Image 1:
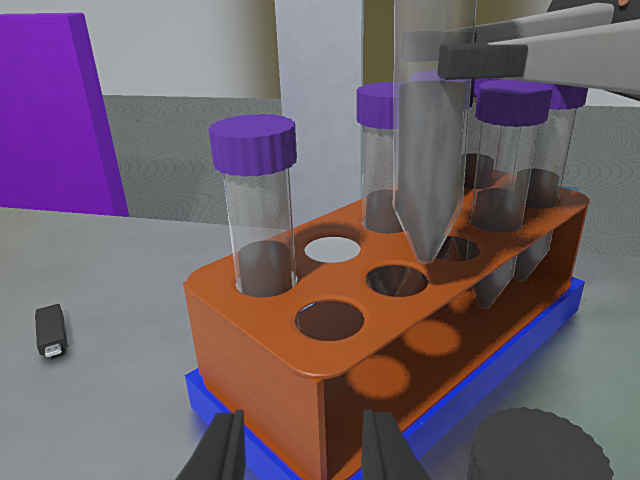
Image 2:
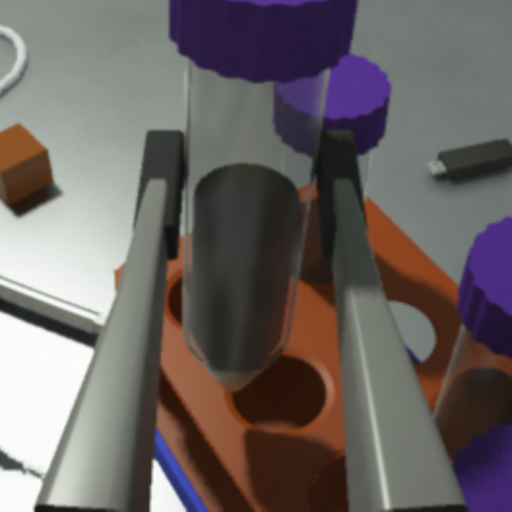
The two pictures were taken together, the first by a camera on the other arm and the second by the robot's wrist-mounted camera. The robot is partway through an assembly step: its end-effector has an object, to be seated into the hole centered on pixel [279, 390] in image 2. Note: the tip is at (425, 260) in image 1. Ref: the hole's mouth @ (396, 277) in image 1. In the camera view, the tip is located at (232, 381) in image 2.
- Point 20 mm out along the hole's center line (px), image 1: (398, 235)
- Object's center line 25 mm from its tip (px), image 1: (427, 200)
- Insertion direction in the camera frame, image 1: [0.03, 0.88, 0.47]
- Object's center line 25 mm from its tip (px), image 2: (236, 323)
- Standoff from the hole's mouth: 14.7 mm
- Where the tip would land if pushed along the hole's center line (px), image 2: (232, 410)
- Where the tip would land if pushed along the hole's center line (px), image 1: (422, 291)
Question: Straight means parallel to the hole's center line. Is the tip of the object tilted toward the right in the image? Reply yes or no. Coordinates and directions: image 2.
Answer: no
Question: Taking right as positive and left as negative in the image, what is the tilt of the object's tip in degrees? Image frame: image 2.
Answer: -3.1°
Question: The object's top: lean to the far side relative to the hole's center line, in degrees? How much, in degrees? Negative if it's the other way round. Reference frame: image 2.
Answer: 0.6
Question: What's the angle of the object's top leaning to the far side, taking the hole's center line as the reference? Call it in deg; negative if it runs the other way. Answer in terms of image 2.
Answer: 0.6
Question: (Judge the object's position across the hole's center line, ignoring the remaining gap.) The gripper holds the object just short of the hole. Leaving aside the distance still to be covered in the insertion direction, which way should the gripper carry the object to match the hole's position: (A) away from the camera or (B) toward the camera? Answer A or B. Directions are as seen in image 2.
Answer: A
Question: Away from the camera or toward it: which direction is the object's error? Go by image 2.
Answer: Toward the camera.
